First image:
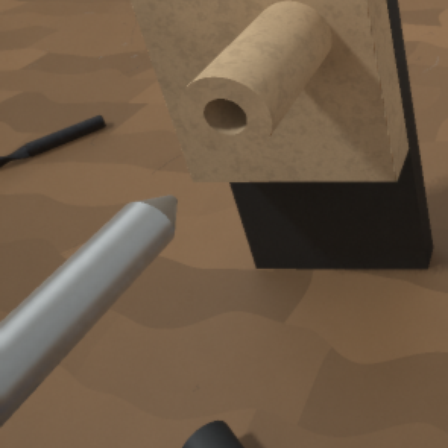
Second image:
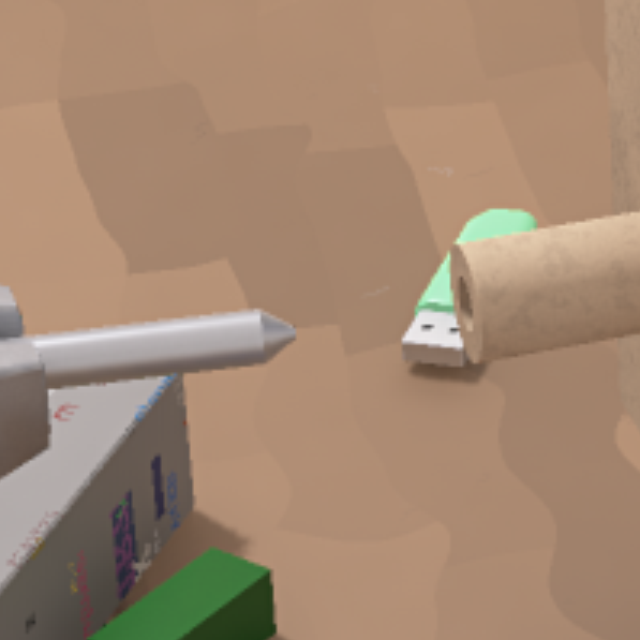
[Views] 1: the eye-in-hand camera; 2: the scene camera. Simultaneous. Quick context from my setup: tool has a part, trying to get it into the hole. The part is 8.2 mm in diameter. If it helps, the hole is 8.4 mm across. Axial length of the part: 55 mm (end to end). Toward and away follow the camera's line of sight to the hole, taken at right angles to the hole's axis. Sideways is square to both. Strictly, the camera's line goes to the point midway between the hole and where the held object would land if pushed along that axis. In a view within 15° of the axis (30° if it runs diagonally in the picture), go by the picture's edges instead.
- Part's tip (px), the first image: (172, 199)
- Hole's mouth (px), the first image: (225, 116)
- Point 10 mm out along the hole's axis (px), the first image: (198, 149)
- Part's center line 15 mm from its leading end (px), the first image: (90, 281)
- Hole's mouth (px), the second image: (465, 303)
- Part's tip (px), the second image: (295, 332)
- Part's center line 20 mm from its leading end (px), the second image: (159, 348)
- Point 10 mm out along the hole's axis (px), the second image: (400, 315)
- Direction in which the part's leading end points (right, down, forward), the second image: [0.99, -0.11, 0.06]
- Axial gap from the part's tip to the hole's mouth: 27.6 mm
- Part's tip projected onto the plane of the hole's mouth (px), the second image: (476, 300)
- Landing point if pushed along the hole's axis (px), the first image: (254, 97)
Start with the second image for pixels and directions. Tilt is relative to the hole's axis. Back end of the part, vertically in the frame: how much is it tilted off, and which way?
3°, up
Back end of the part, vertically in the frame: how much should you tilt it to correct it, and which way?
3°, down
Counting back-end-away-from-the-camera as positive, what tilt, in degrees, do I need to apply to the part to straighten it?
-8 degrees
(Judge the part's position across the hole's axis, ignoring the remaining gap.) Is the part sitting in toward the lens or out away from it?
in
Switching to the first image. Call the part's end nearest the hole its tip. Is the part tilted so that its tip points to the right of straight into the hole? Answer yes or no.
yes
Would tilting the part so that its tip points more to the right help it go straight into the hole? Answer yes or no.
no
